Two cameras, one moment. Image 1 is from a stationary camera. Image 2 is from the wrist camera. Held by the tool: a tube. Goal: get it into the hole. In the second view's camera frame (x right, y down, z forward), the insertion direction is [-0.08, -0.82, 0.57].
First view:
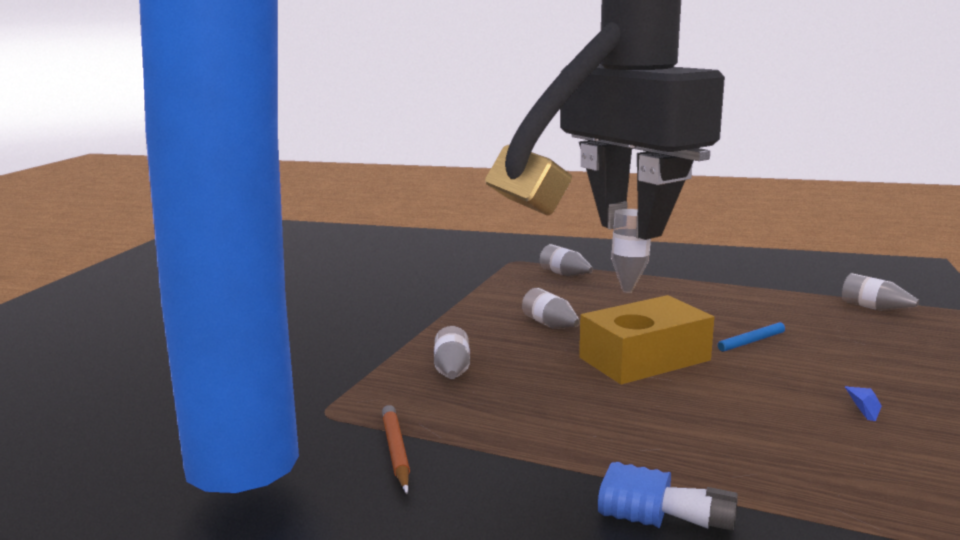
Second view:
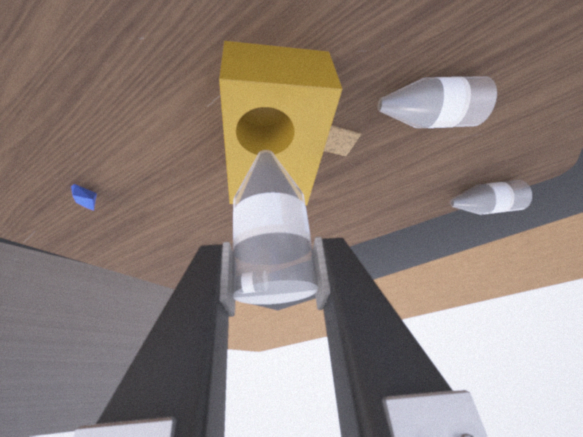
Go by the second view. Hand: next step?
Swing the tube's back end 4° nearer to the camera, pivoting on its tip. Shift the tube 8.2 mm further from the camera. Then guide it straight in.
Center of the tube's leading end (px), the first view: (627, 291)
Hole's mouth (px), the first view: (634, 321)
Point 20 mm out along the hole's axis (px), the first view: (635, 295)
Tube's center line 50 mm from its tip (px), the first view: (633, 221)
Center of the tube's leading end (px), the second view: (265, 155)
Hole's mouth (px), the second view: (265, 133)
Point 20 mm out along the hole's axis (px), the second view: (266, 162)
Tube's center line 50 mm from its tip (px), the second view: (274, 273)
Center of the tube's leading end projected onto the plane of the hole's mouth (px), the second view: (264, 118)
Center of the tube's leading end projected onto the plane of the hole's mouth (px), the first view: (625, 324)
